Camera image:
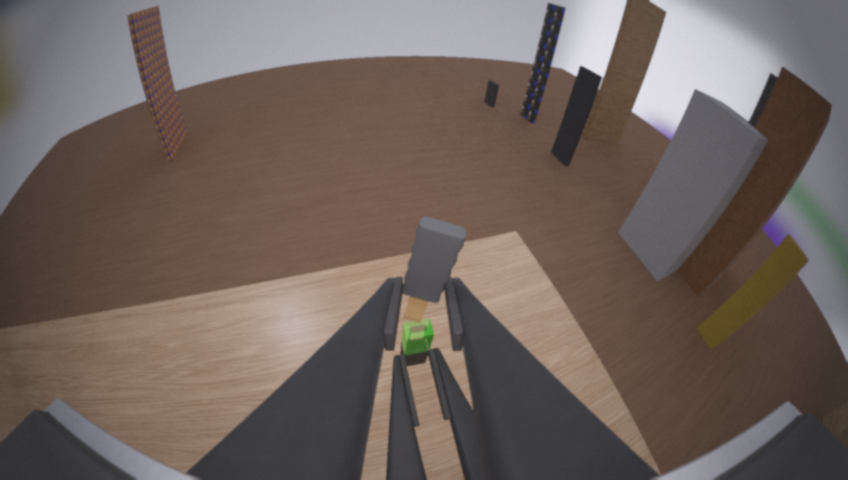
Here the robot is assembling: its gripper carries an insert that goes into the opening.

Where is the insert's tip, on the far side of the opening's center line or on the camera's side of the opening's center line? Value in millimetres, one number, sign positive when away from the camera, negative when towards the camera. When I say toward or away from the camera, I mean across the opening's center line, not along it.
-1.5
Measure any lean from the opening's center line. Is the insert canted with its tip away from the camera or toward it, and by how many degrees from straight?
Tip toward the camera, 2°
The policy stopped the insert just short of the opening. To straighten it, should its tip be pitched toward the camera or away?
Its tip should be pitched away from the camera.
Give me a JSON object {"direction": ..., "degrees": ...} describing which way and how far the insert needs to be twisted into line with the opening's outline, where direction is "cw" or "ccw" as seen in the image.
{"direction": "ccw", "degrees": 26}
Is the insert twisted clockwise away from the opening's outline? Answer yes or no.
Yes
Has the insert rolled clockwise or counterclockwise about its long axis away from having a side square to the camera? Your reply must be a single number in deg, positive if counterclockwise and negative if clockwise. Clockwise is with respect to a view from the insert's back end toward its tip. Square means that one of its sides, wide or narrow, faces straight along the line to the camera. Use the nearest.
3
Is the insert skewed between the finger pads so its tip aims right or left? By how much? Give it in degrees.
Left, 11°
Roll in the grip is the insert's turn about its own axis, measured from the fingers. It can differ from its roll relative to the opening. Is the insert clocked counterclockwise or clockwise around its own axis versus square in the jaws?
Clockwise
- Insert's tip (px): (412, 317)
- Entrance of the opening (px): (418, 328)
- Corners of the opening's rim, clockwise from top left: (409, 326), (425, 324), (427, 330), (411, 333)
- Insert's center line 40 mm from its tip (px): (437, 245)
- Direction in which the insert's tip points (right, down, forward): [-0.20, 0.68, 0.71]
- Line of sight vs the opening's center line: 26°
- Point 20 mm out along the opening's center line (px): (423, 303)
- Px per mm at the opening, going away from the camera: 2.2
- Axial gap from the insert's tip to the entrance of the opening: 11.0 mm
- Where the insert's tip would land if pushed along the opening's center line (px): (410, 330)
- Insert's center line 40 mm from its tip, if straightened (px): (422, 247)
